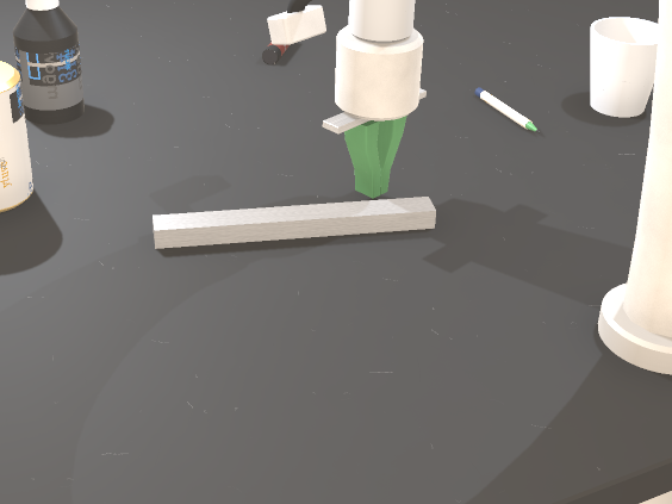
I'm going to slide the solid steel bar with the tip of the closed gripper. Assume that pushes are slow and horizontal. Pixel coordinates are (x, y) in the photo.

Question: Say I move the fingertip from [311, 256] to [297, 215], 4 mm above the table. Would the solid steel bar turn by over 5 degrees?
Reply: Yes
